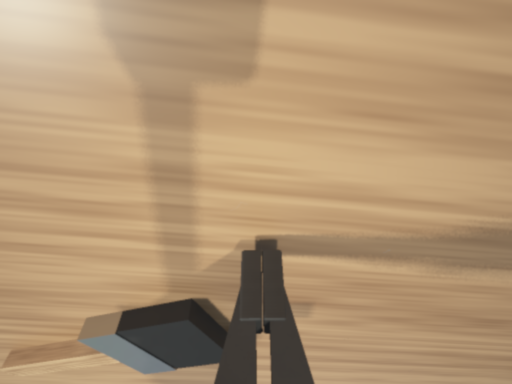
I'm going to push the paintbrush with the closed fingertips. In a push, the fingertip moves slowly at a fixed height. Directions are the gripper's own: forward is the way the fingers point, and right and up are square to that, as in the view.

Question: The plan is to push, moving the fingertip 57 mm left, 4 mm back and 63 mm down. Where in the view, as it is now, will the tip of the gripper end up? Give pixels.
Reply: [163, 324]

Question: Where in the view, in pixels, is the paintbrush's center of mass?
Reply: [130, 346]

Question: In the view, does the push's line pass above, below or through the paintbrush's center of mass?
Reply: Through it

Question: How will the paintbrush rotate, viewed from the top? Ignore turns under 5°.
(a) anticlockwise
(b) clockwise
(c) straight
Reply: c

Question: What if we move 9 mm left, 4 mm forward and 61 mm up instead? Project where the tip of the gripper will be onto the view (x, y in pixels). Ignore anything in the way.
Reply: [228, 132]

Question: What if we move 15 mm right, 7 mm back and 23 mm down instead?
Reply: [295, 297]

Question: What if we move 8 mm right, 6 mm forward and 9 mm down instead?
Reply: [279, 257]

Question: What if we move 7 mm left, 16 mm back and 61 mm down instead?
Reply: [250, 345]
